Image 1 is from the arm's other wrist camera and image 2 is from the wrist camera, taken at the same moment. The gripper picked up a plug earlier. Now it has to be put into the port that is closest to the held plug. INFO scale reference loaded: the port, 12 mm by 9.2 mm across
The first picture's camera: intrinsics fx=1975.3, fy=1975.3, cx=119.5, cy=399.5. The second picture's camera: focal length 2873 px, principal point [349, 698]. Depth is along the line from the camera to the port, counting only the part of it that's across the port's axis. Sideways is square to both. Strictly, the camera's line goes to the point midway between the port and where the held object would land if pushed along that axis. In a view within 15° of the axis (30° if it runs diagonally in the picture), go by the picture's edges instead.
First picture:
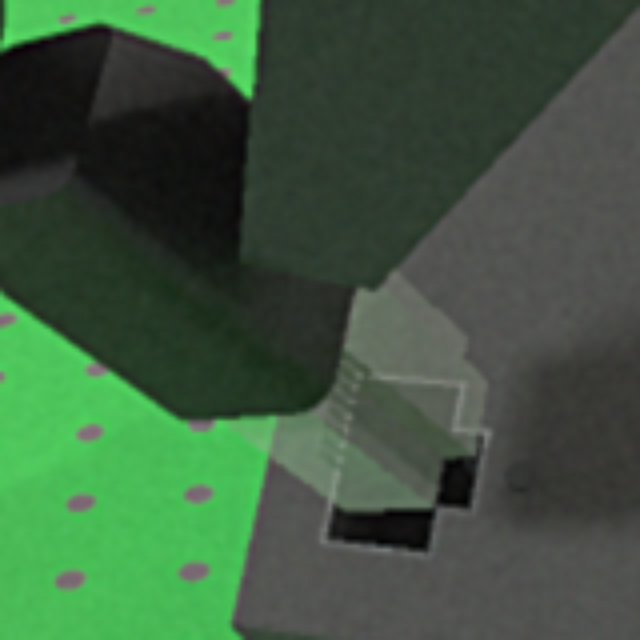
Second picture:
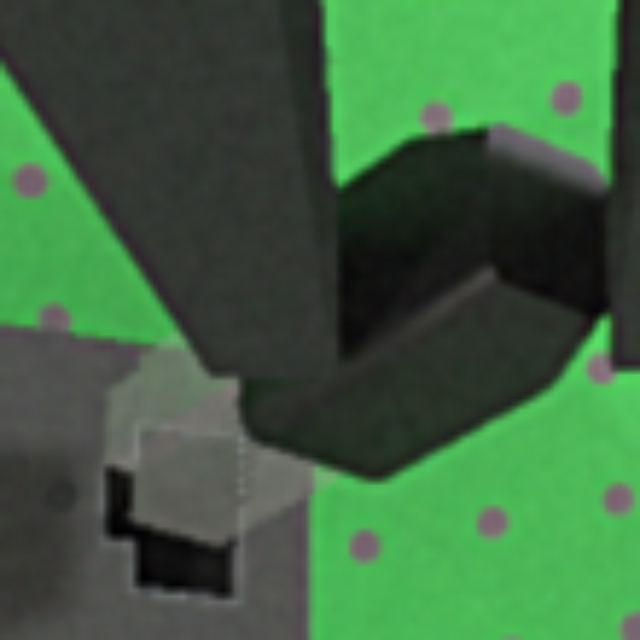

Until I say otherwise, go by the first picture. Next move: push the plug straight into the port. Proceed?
No. Swing the plug's back end 17° to the right and 12° toward the viewer, pivoting on its tip. Shift the plug 1.9 mm to the left and 1.7 mm away from the viewer. Then slide it straight in.
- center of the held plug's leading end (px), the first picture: [407, 425]
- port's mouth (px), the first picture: [393, 463]
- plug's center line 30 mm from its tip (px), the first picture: [113, 186]
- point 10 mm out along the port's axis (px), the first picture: [363, 401]
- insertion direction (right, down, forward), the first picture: [0.30, 0.41, 0.86]
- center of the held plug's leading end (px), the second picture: [176, 452]
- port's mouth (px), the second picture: [187, 513]
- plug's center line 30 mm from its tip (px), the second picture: [469, 270]
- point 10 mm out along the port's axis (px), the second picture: [221, 449]
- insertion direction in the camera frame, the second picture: [-0.27, 0.35, 0.90]
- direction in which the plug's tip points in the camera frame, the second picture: [-0.60, 0.28, 0.75]
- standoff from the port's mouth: 7.9 mm
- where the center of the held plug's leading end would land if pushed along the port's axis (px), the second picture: [150, 502]
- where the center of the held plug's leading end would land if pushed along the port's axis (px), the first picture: [429, 473]
